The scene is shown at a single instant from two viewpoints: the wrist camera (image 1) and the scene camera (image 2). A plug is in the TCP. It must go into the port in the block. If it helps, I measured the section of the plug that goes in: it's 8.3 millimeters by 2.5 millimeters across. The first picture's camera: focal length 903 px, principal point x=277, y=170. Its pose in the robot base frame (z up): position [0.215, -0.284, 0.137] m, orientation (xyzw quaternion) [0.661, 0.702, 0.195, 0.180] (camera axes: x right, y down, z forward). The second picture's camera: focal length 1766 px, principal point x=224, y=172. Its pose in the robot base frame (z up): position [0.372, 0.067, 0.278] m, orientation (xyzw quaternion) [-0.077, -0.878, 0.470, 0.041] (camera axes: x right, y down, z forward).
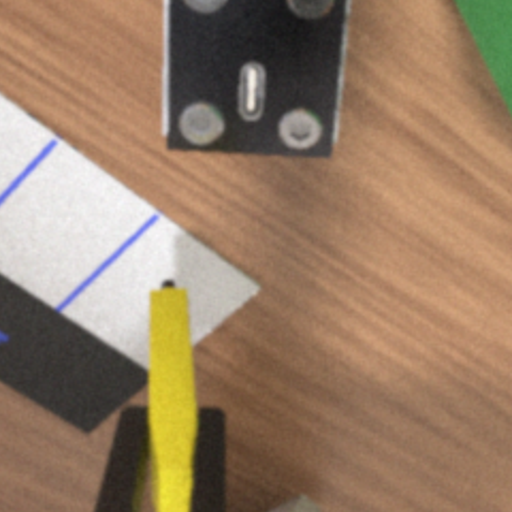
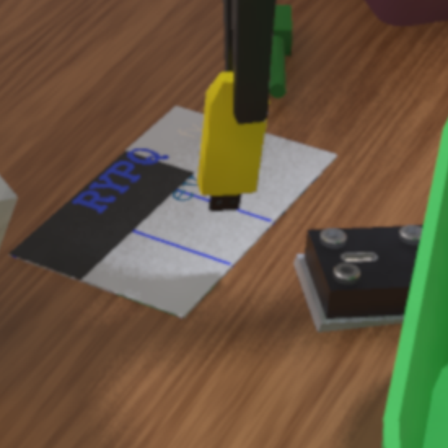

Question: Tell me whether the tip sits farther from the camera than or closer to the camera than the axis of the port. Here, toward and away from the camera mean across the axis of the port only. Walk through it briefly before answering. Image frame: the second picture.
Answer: The second picture: tip at x=224, y=208, port at x=359, y=257
The first picture: tip at x=168, y=299, port at x=251, y=91
Let g be the gap along the axis, d the offset away from the second picture's camera, and s the offset to the right in the second picture
s ≈ -35.5 mm
In the second picture it looks 7.2 mm out along the axis: 0.82 g + 0.57 d + 0.03 s = 7.2
In the first picture it looks -12.1 mm across the axis (right is positive): -0.96 d + 0.28 s = -12.1
Solving: g = 8.5 mm, d = 2.2 mm
Final answer: farther
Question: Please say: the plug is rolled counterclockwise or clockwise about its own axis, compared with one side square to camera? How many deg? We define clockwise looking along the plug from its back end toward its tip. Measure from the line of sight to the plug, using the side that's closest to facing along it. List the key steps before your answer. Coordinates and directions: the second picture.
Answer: Across its tip, its midline runs from x=208, y=209 to x=239, y=207
Square to the camera, that would run from x=208, y=206 to x=240, y=210
So it's rolled about 15° counterclockwise
Final answer: 15° counterclockwise
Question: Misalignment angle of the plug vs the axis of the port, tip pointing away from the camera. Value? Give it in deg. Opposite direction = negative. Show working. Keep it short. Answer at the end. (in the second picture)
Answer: If it were straight, the plug would be seen about 56° from end-on
It's seen about 49° from end-on
Its back end leans 56 - 49 = 7° closer to the camera, so its tip points farther from the camera
Final answer: 7
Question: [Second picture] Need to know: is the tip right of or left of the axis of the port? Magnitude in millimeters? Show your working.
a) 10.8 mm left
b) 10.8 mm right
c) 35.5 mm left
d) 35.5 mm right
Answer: Tip at x=224, y=208, port at x=359, y=257
Gap along the axis ≈ 8.3 mm
Pushed straight in, it lands at x=221, y=235
Its miss has a component of 139.2 px left
Scale that way ≈ 3.92 px/mm
Offset = 139.2 / 3.92 = 35.5 mm
Final answer: c
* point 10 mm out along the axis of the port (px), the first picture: x=250, y=117
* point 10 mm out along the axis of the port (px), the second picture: x=363, y=224
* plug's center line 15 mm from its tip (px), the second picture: x=229, y=163
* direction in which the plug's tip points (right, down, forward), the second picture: [-0.09, 0.77, 0.64]
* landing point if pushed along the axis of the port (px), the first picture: x=172, y=271
